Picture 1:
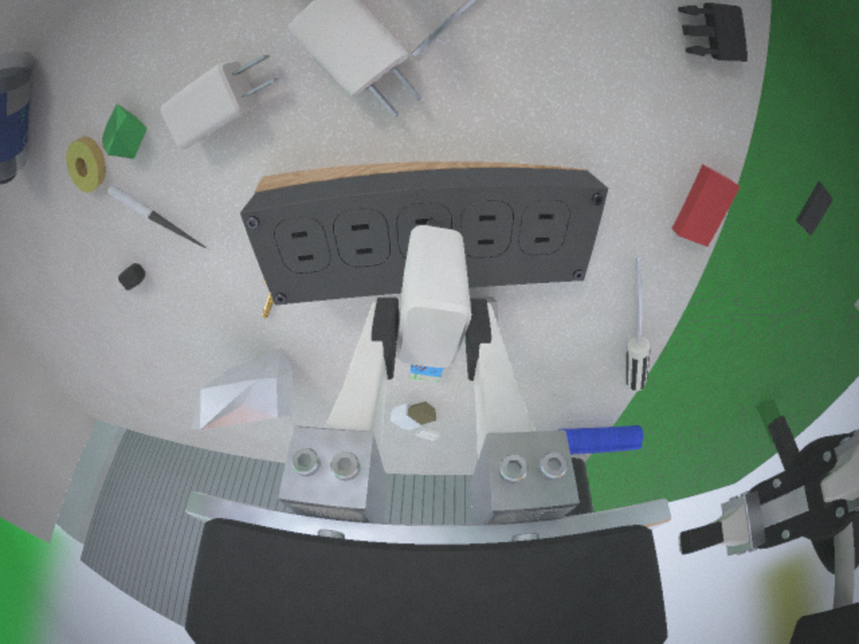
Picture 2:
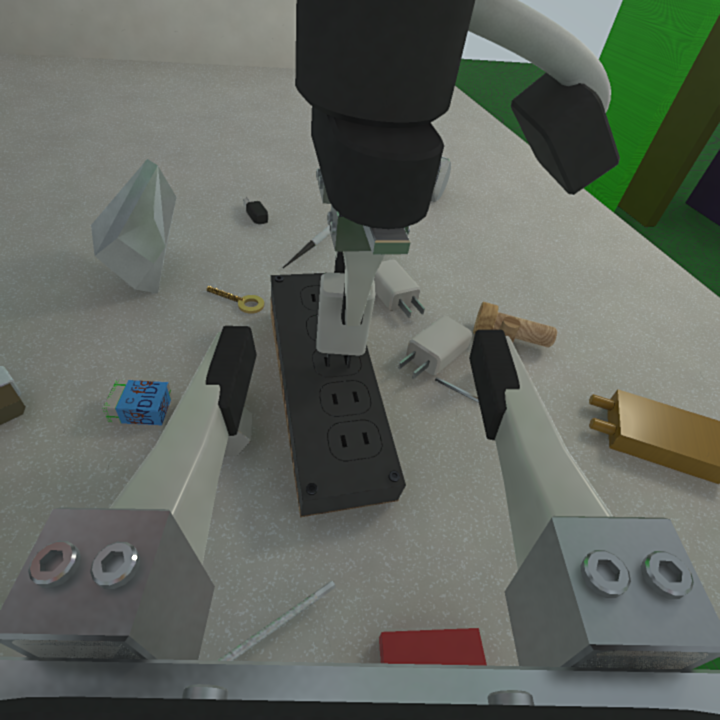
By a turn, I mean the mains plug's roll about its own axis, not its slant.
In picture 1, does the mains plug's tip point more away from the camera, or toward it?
Away

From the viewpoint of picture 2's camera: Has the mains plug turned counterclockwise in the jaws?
No

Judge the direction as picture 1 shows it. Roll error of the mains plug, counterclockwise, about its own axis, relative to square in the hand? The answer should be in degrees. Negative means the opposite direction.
-9.7

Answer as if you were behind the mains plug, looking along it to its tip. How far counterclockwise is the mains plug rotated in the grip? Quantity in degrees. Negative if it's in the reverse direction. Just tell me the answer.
-9.7

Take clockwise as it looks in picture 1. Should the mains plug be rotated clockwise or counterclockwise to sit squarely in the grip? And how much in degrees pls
Counterclockwise, 9.7°
